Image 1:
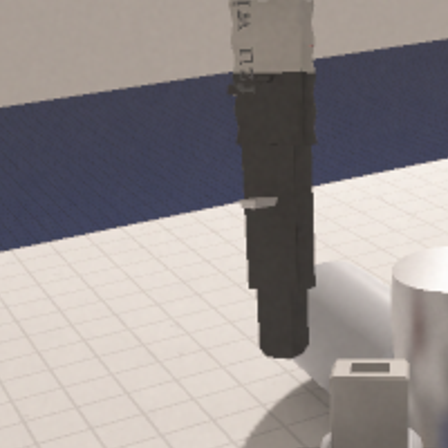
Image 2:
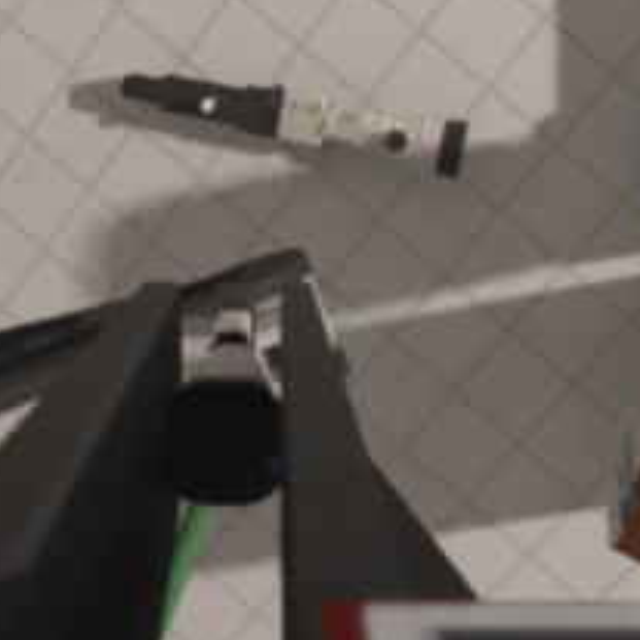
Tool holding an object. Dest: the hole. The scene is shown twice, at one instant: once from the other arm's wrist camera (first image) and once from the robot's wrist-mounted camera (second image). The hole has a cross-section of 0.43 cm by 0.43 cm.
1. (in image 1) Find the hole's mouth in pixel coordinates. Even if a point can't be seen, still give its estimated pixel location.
(370, 367)

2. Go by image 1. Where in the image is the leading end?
(284, 355)

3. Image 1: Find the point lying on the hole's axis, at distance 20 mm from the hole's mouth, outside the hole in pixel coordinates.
(368, 177)

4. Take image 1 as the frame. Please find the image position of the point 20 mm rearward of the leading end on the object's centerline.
(277, 160)

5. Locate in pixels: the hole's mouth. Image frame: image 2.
(281, 361)

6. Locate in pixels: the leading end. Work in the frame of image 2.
(238, 297)

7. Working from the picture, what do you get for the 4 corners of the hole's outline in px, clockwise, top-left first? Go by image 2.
(258, 351), (292, 337), (305, 371), (271, 384)

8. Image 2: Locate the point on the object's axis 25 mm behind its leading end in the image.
(234, 345)

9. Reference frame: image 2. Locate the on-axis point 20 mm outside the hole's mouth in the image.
(283, 405)

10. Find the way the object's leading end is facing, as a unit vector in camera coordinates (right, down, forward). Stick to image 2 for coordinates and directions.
[-0.01, -0.20, 0.98]

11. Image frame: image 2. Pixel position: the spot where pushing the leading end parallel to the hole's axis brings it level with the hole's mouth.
(238, 294)

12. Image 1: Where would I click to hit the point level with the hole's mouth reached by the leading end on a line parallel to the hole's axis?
(285, 371)

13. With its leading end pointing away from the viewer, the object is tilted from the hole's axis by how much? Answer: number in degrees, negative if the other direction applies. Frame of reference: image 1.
0

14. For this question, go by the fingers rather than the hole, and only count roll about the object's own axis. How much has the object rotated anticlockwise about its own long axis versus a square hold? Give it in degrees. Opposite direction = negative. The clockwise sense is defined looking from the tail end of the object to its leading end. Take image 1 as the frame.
0

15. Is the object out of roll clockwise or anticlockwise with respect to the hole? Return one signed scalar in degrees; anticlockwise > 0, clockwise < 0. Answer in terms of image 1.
-22

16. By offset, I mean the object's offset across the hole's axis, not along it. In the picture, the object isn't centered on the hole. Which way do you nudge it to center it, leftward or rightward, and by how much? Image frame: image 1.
Rightward, 9 mm

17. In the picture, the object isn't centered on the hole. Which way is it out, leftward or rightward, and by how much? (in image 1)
Leftward, 9 mm

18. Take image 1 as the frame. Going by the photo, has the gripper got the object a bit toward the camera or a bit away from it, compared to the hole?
A bit toward the camera, 1 mm.

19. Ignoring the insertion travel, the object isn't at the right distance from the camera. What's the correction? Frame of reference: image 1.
Move it farther from the camera.
